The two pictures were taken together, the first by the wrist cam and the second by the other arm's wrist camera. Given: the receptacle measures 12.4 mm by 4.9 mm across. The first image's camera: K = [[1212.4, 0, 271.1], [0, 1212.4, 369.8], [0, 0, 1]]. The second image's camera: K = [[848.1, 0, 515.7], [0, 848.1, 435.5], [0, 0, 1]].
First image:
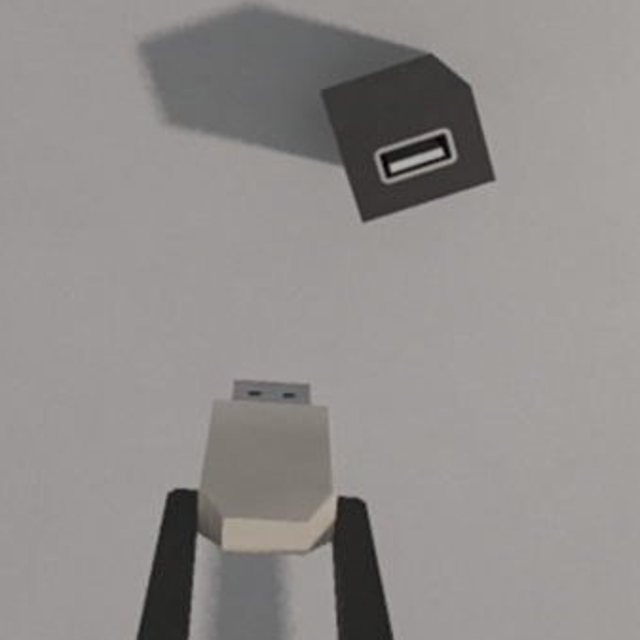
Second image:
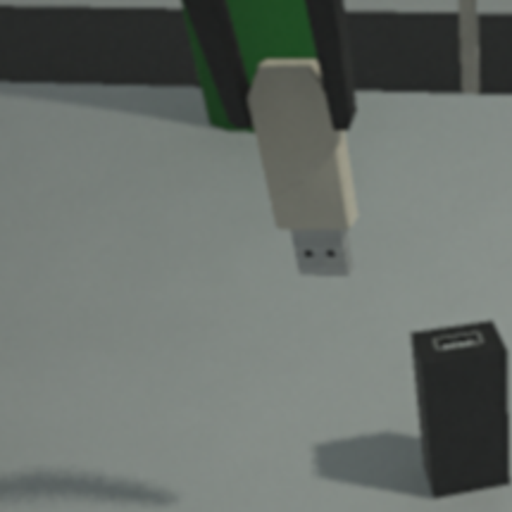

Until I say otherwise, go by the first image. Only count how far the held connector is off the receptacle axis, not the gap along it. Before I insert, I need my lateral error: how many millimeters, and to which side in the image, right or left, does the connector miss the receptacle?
33.0 mm, left

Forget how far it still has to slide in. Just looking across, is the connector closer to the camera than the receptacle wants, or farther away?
farther away

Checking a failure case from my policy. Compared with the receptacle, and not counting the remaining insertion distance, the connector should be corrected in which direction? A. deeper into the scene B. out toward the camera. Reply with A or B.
B

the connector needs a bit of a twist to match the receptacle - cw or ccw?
ccw
